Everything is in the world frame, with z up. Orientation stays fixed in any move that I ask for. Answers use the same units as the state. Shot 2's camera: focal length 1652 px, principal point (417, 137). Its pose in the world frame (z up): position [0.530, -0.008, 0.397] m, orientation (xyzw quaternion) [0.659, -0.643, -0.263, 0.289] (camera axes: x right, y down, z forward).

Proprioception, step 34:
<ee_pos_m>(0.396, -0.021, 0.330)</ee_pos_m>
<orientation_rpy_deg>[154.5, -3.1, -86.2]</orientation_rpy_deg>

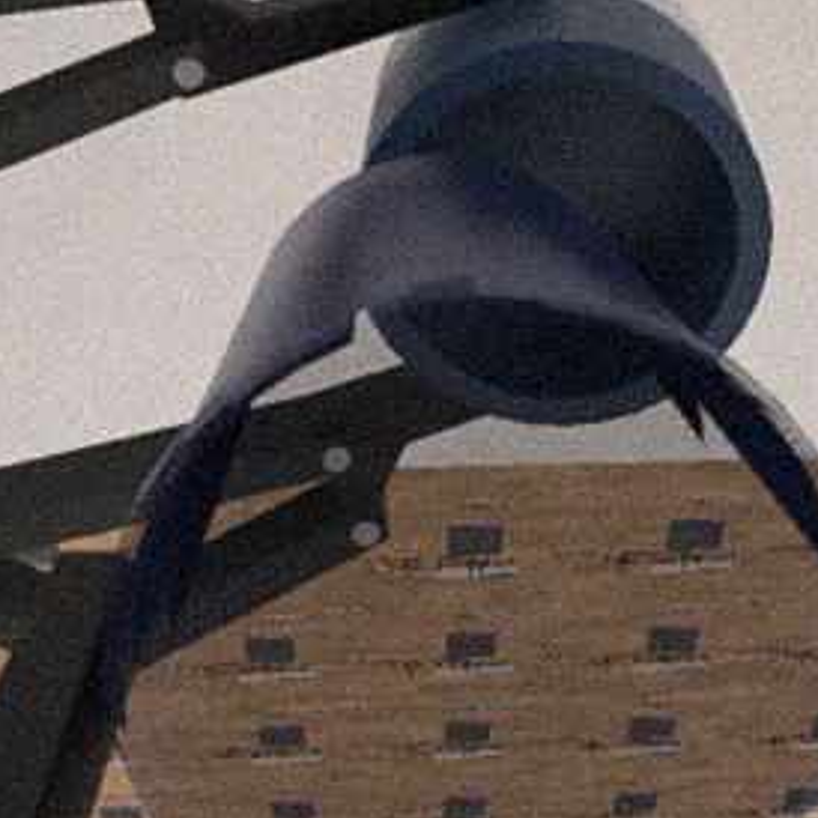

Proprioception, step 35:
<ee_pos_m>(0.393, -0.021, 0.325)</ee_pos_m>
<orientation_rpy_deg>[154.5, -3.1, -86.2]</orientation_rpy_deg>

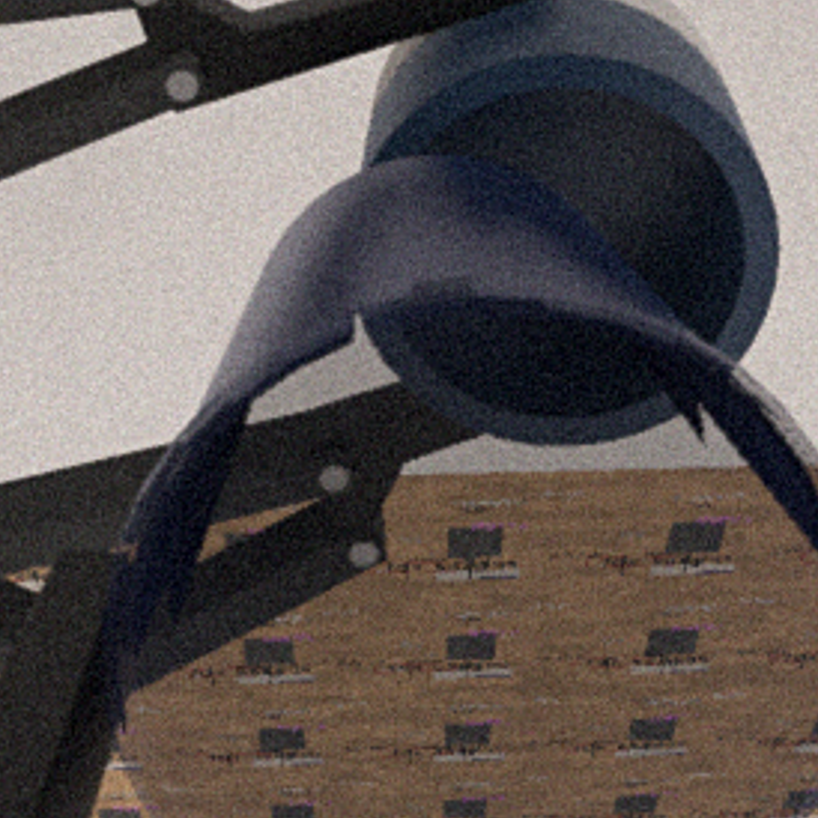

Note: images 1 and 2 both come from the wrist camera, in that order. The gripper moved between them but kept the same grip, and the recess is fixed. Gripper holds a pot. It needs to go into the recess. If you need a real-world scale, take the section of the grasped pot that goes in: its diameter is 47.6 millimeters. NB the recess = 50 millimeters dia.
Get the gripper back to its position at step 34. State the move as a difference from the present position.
(0.003, 0.000, 0.005)
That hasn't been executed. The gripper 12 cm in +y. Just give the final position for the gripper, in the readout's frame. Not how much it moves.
(0.393, 0.099, 0.325)
